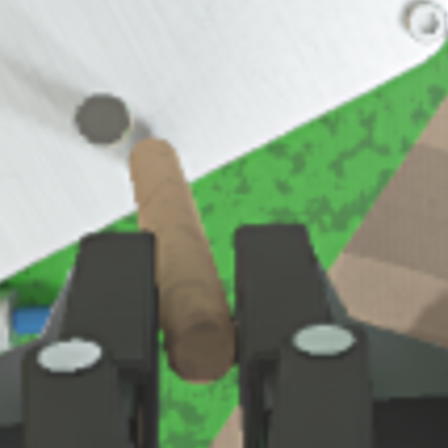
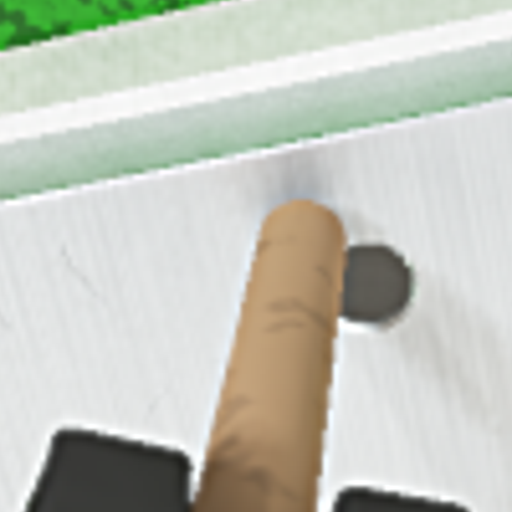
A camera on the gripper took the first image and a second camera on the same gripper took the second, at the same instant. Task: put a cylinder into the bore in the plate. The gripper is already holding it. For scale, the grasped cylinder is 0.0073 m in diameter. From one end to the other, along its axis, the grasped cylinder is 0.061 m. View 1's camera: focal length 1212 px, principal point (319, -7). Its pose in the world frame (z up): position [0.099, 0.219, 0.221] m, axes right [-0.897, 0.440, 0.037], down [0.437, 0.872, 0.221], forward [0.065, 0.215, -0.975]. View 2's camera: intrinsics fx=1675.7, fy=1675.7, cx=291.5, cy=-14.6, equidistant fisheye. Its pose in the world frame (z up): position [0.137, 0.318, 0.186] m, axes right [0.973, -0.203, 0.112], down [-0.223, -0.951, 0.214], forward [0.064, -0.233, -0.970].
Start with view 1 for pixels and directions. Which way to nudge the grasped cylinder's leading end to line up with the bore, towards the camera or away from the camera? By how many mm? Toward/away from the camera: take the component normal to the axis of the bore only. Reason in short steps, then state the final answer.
View 1: tip at (153, 160), bore at (102, 121)
View 2: tip at (303, 237), bore at (368, 288)
Let g be the gap along the axis, d the offset away from view 1's camera, and s the offset to the right in view 1
s ≈ 8.0 mm
In view 1 it looks 4.0 mm out along the axis: 0.29 g + 0.95 d - 0.07 s = 4.0
In view 2 it looks -5.1 mm out along the axis: 0.41 g - 0.75 d - 0.51 s = -5.1
Solving: g = 4.0 mm, d = 3.6 mm
Answer: towards, 3.6 mm

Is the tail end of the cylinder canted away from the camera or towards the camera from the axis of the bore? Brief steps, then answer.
Tip at (153, 160)
50 mm back along its center line: (191, 303)
If it were straight, that would be at (142, 318)
The difference has a component of 18.2 px towards the camera
At about 9.29 px/mm, that's 18.2 / 9.29 = 2.0 mm
Its tail end leans asin(2.0 / 50) = 2° that way, so its tip points away from the camera
Answer: towards

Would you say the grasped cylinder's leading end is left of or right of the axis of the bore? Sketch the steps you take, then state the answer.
Tip at (153, 160), bore at (102, 121)
Gap along the axis ≈ 4.1 mm
Pushed straight in, it lands at (153, 151)
Its miss has a component of 55.4 px right
Scale that way ≈ 6.97 px/mm
Offset = 55.4 / 6.97 = 7.9 mm
Answer: right

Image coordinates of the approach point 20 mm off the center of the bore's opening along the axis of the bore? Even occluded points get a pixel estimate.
(92, 166)

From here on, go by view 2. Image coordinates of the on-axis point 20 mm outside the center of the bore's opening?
(388, 394)

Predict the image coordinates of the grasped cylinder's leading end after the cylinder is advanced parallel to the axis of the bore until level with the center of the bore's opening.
(301, 219)
